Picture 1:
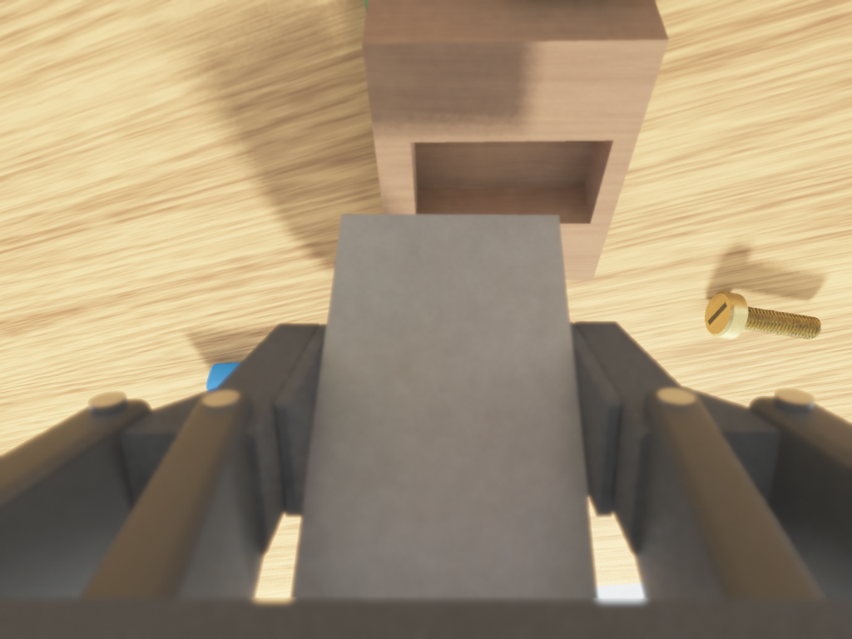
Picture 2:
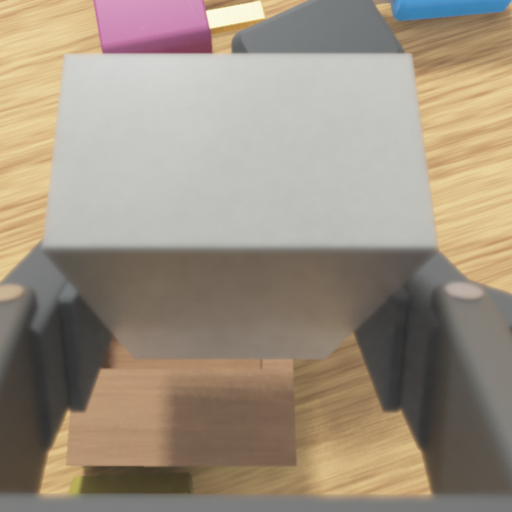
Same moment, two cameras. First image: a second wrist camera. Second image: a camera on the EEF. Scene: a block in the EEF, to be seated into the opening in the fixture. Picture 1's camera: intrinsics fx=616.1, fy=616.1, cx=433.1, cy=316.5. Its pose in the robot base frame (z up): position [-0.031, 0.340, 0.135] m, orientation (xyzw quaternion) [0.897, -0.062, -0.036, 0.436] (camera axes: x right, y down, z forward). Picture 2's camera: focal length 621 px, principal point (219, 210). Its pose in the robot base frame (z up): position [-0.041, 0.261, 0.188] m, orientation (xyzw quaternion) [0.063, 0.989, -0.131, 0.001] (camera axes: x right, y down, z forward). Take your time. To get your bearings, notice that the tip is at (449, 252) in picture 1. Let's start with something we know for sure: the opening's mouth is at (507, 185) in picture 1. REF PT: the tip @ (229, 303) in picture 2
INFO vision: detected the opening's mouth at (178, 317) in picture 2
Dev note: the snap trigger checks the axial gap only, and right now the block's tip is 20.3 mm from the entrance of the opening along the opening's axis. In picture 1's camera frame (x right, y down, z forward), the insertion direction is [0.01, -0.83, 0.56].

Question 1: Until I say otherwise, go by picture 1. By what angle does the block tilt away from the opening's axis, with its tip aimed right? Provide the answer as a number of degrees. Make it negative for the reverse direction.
1.2

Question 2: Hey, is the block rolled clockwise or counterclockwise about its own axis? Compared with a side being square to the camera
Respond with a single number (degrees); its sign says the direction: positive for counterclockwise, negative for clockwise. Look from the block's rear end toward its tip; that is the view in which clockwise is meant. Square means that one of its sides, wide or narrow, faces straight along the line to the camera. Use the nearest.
0.5

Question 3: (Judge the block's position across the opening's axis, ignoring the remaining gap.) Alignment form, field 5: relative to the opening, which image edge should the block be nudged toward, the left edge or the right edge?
Right edge

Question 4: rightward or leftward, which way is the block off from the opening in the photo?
leftward

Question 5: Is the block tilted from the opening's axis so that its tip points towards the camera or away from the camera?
Towards

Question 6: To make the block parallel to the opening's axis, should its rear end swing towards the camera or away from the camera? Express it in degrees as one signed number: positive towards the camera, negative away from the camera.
2.7
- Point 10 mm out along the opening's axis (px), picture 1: (509, 217)
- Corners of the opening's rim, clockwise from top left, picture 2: (99, 269), (260, 269), (262, 368), (92, 368)
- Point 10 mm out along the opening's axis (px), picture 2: (175, 311)
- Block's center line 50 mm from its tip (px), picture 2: (233, 230)
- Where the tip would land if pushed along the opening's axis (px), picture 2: (229, 317)
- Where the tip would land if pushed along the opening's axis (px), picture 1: (449, 186)

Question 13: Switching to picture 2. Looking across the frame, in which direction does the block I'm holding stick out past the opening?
To the right.

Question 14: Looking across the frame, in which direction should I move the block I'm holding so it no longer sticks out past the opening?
To the left.

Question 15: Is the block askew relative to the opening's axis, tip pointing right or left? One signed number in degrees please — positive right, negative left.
-1.0

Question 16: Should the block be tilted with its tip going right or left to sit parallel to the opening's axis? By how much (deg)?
Right, 1.0°
